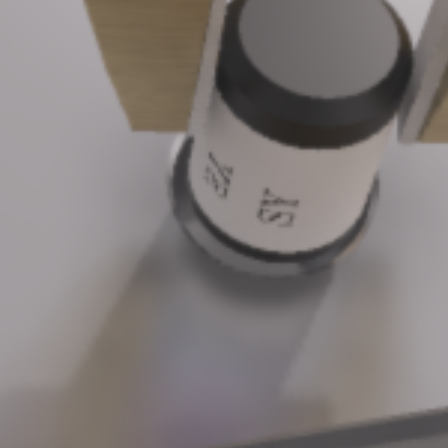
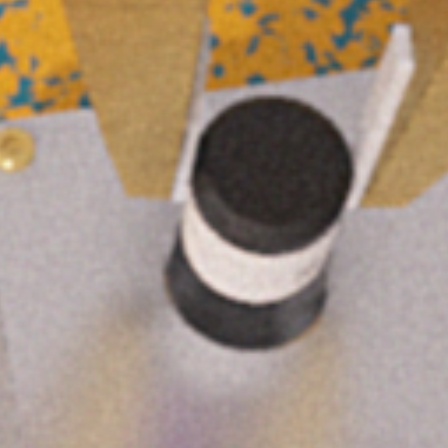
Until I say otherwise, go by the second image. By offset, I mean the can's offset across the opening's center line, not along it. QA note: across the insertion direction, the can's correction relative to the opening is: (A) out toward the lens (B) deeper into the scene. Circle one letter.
A
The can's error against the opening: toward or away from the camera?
Away
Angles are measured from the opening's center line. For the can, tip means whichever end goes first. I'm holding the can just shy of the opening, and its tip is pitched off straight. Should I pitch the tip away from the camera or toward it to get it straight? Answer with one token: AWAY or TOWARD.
TOWARD
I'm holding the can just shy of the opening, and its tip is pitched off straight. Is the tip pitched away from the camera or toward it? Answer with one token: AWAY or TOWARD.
AWAY
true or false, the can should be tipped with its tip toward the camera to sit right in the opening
true
